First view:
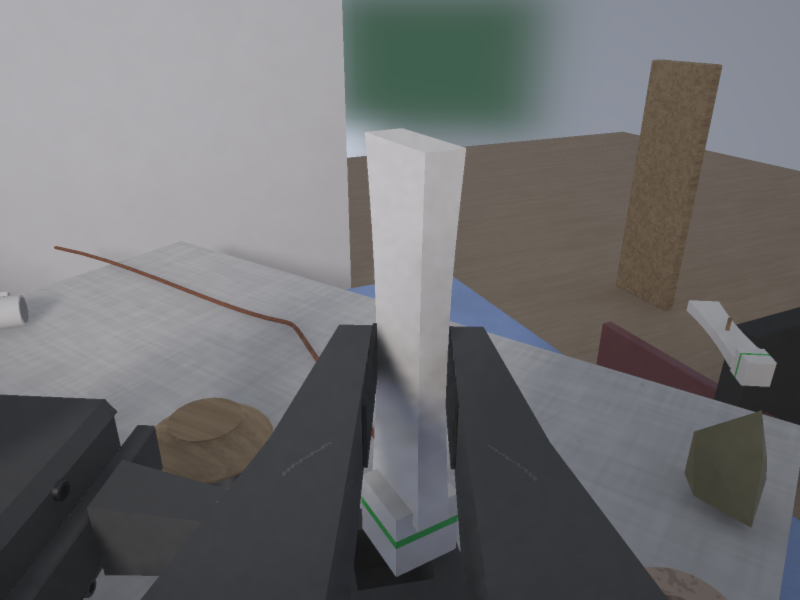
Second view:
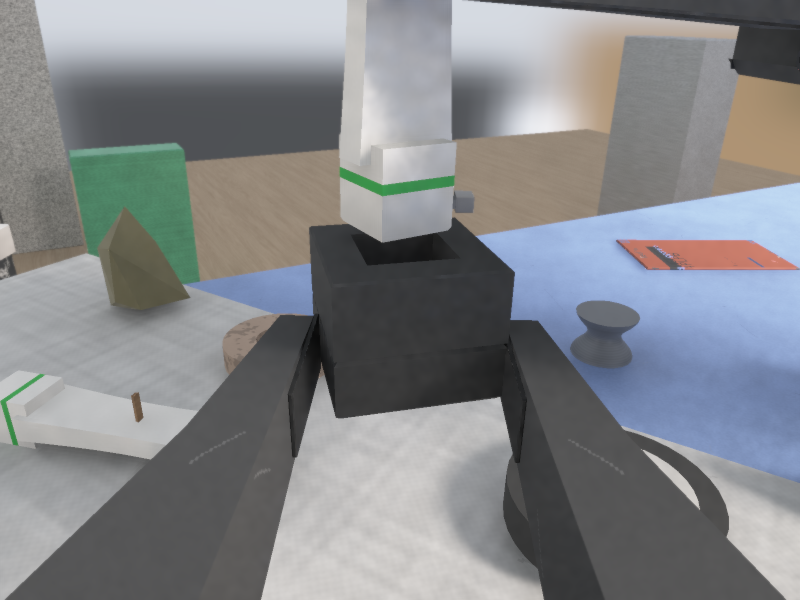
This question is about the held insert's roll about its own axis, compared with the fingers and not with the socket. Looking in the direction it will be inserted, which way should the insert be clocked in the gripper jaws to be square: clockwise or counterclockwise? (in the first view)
Clockwise

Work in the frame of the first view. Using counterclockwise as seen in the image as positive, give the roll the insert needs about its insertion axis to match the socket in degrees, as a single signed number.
-19

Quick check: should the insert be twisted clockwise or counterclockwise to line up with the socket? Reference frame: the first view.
clockwise

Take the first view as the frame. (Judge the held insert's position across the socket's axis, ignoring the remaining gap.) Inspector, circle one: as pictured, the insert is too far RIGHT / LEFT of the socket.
Right

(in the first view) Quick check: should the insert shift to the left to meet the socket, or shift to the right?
It should shift to the left.

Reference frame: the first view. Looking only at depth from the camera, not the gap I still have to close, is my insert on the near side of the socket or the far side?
It's on the far side.

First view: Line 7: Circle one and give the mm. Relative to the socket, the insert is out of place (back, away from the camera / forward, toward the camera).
Back, away from the camera, 1.2 mm
